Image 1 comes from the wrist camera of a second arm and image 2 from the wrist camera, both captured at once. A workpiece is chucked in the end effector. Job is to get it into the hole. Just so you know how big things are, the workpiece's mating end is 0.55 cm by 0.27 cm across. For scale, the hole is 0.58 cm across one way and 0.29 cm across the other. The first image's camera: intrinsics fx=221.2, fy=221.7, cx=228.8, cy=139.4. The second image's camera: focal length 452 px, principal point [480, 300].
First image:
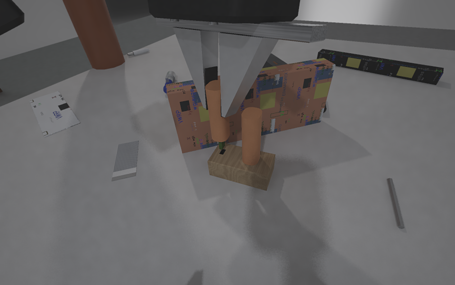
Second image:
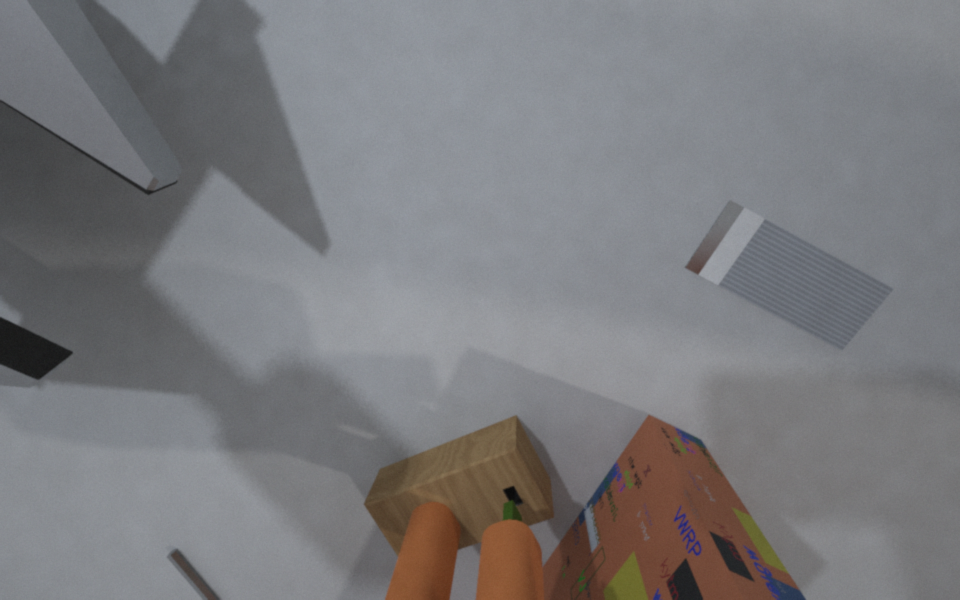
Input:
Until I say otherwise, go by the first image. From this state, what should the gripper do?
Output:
It's lined up and straight, so push it straight in.

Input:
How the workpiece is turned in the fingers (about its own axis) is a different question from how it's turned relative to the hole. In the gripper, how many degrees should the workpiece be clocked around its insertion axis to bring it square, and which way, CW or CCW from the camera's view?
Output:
24° CW

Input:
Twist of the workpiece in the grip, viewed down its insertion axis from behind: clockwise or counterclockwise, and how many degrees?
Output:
Counterclockwise 24°

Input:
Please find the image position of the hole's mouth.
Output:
[222, 151]

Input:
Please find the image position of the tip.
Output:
[222, 147]

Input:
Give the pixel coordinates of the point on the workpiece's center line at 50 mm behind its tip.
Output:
[216, 90]

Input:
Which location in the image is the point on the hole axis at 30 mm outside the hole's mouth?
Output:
[219, 121]

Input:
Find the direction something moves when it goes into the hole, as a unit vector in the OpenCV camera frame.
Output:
[0.05, 0.77, 0.64]

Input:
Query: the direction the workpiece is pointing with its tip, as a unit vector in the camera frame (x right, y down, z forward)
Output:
[0.05, 0.77, 0.64]

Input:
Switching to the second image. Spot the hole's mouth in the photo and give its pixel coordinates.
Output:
[513, 496]

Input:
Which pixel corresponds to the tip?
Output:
[512, 509]

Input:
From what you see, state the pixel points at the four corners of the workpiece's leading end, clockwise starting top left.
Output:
[503, 502], [512, 499], [521, 515], [512, 518]

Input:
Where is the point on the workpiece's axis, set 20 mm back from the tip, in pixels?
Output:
[511, 574]

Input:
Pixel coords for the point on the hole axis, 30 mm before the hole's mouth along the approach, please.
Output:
[510, 596]

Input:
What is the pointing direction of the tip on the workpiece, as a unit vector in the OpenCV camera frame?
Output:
[0.09, -0.28, 0.95]

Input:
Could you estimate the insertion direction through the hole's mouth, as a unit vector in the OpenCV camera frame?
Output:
[0.09, -0.28, 0.95]

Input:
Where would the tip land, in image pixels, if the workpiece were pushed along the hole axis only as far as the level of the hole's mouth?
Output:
[513, 496]

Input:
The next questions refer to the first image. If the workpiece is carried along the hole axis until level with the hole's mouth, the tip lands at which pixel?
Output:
[222, 151]
